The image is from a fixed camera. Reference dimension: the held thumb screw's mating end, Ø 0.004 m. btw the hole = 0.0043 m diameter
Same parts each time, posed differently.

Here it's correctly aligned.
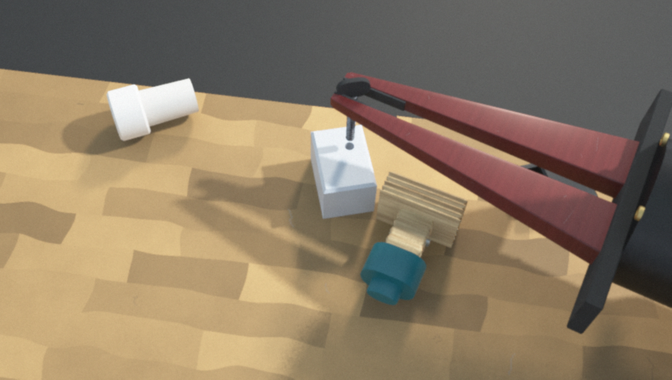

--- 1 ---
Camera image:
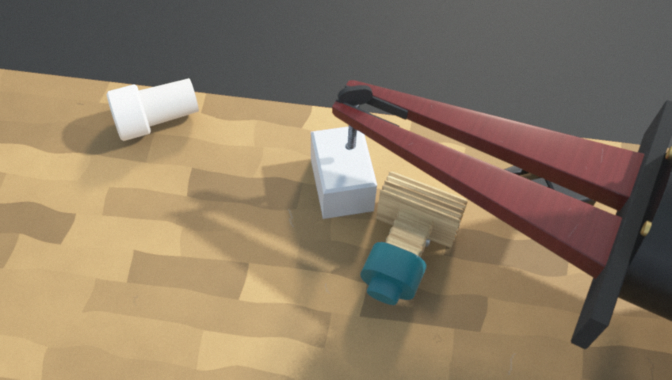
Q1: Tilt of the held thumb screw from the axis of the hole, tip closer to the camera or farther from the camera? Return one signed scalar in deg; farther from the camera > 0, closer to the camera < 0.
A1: 0

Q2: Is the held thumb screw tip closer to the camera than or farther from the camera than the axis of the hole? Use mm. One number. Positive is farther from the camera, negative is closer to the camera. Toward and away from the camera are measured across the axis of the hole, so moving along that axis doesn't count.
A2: -5.7
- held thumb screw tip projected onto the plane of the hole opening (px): (350, 156)

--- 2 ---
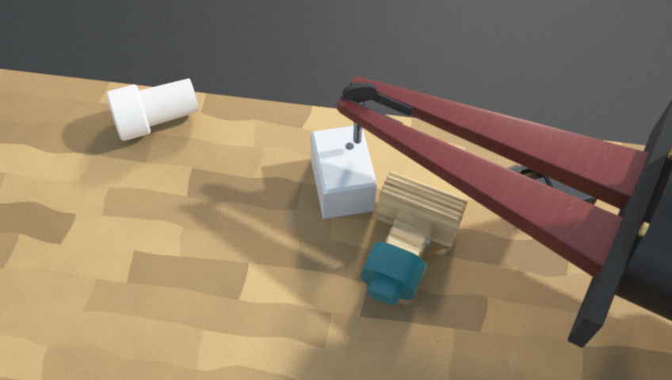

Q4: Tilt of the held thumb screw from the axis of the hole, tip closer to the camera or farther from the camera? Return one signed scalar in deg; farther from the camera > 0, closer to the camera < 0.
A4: 2

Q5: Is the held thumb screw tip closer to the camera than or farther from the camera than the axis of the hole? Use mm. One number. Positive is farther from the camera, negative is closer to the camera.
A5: -1.4
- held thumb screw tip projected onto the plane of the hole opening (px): (356, 149)

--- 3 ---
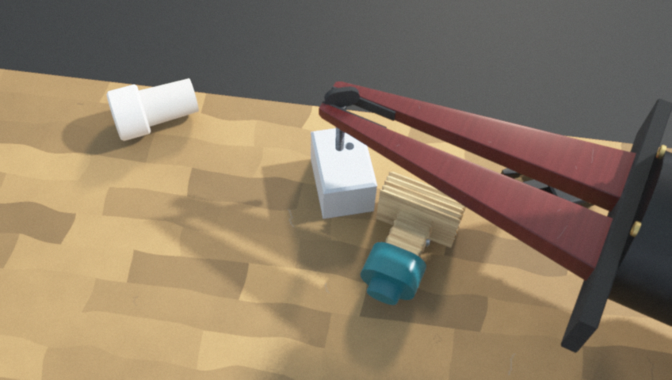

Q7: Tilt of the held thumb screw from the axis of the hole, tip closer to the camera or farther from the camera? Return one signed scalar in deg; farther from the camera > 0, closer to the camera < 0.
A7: 0

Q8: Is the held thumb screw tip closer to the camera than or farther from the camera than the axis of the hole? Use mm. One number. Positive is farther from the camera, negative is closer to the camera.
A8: -8.6
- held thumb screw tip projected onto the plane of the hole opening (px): (338, 161)

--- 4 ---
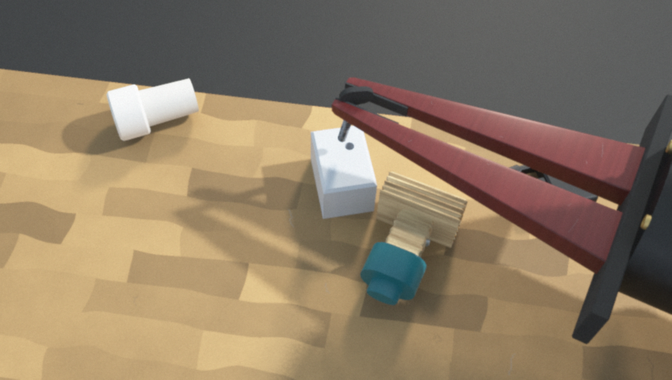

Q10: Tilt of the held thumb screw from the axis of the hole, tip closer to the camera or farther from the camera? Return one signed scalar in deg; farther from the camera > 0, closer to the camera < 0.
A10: 5

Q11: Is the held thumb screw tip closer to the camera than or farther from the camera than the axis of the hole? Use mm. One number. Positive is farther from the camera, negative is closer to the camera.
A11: -1.6
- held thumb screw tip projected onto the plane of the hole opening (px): (341, 148)

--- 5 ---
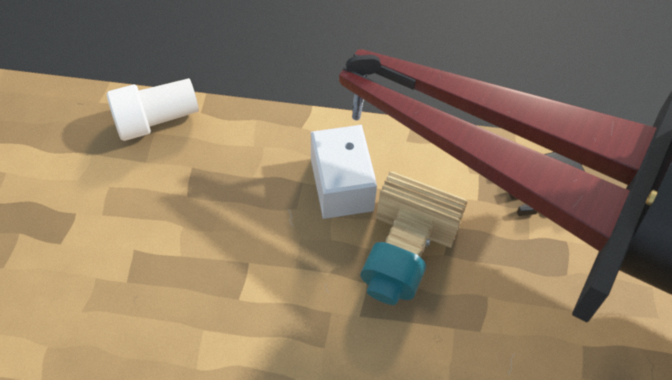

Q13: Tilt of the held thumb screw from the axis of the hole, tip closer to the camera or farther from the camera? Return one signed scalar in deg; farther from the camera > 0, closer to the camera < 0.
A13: 1

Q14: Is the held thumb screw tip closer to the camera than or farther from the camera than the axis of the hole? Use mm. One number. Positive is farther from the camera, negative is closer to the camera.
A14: 4.4
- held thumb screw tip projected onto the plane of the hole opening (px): (354, 138)

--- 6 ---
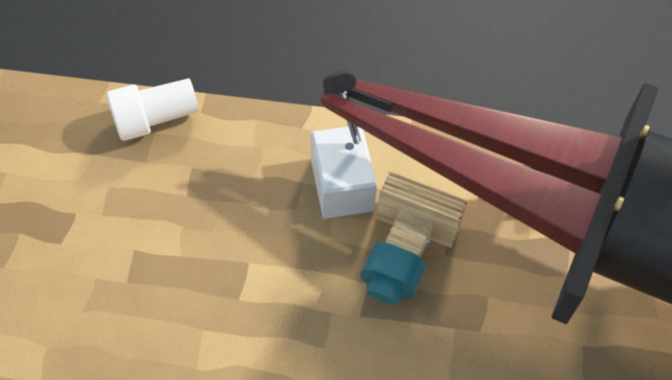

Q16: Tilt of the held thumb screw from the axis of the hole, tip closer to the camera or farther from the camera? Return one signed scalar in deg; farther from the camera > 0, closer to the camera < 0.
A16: -9

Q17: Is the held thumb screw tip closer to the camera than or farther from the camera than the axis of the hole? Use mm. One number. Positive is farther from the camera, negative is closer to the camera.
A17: 0.6
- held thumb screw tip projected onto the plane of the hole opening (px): (357, 145)

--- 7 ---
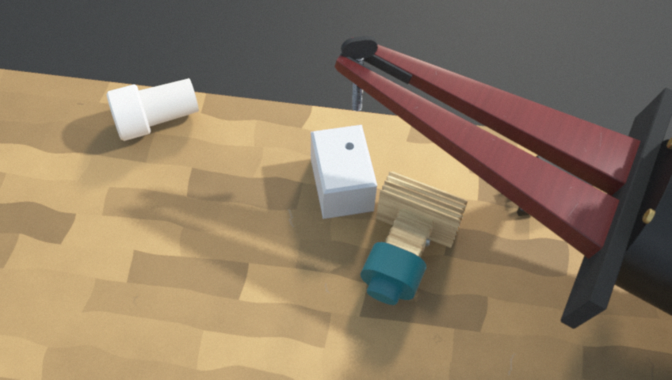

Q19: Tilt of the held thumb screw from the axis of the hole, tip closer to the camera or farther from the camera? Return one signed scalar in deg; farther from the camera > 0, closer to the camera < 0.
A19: -3

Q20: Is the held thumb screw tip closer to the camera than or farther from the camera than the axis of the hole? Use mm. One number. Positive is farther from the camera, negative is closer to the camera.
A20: -0.9
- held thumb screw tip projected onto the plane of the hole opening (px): (353, 148)
